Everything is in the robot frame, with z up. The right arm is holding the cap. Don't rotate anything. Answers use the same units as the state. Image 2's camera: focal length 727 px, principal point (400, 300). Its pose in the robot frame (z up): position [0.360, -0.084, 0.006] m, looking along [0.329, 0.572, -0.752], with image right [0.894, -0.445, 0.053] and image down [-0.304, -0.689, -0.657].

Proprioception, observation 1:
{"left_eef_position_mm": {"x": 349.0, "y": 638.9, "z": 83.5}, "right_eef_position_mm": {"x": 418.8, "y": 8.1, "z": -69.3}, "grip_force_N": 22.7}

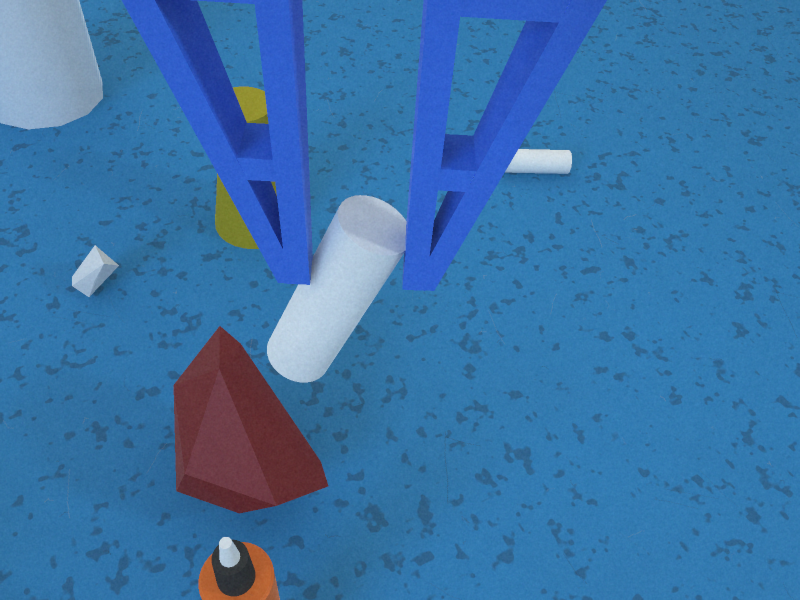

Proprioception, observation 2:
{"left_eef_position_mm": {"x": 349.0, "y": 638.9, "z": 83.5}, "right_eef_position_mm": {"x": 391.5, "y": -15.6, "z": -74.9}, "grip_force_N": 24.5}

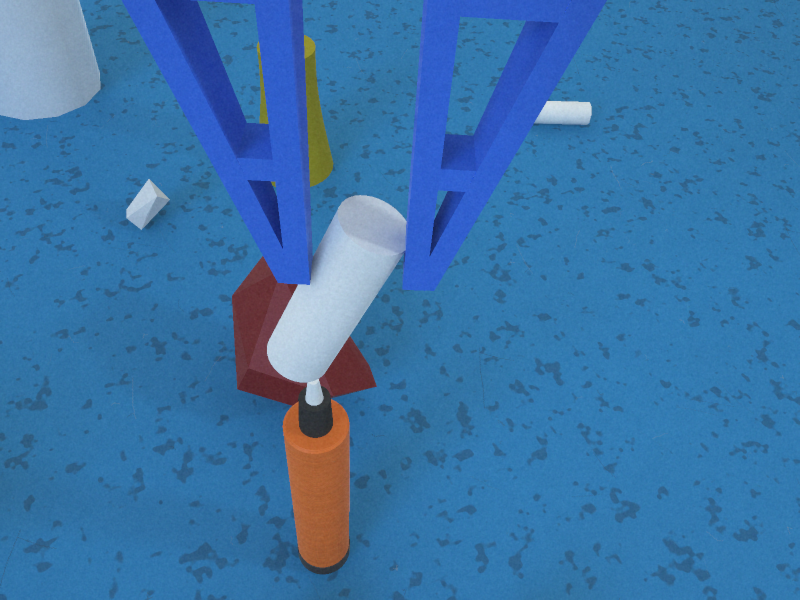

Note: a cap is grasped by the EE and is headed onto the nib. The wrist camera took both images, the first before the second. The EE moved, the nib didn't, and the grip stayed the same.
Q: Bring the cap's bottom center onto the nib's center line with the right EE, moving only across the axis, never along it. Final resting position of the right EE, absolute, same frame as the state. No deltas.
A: {"x": 397.5, "y": -5.4, "z": -74.9}

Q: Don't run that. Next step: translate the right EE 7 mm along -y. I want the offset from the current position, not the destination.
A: {"x": 0.0, "y": -7.0, "z": 0.0}

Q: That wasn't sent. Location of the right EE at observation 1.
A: {"x": 418.8, "y": 8.1, "z": -69.3}
